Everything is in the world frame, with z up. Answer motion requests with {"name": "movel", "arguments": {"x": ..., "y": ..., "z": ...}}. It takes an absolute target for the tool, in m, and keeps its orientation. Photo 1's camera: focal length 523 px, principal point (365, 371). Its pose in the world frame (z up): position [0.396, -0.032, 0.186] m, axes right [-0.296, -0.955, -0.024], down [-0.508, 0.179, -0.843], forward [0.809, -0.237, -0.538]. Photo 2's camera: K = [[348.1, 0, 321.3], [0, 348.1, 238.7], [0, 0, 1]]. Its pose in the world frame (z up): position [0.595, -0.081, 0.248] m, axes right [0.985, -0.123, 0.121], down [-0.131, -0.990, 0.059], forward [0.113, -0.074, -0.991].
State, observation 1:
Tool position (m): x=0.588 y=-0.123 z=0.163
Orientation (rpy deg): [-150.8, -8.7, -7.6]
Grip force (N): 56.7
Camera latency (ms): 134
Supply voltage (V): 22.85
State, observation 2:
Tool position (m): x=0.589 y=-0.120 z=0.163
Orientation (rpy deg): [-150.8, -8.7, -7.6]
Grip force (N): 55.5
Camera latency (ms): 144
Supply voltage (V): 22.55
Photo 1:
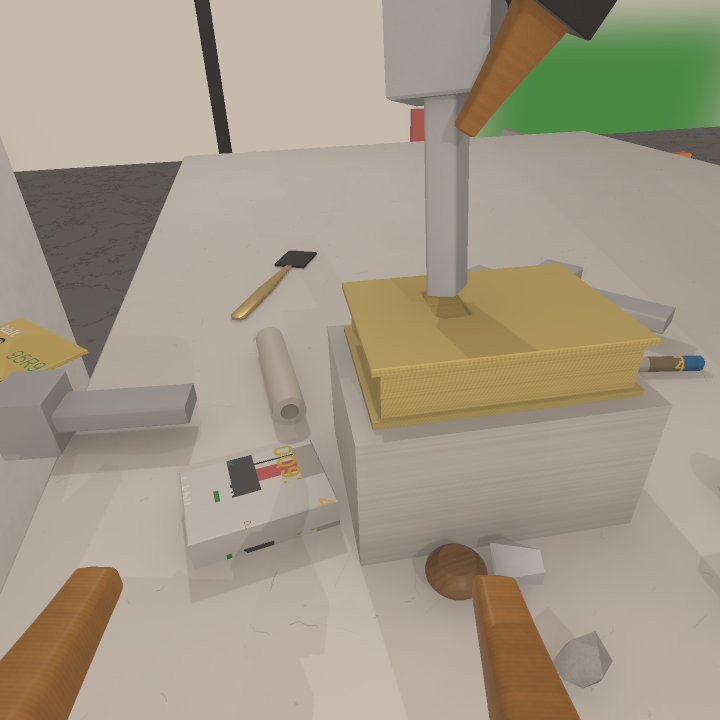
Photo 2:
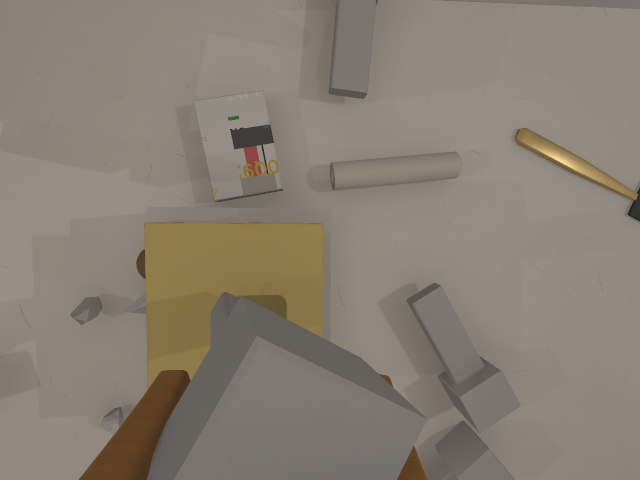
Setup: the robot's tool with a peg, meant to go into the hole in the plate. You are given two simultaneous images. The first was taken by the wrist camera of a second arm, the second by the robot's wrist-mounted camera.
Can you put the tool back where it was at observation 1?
{"name": "movel", "arguments": {"x": 0.588, "y": -0.123, "z": 0.163}}
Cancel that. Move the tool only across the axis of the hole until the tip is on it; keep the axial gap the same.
{"name": "movel", "arguments": {"x": 0.593, "y": -0.122, "z": 0.163}}
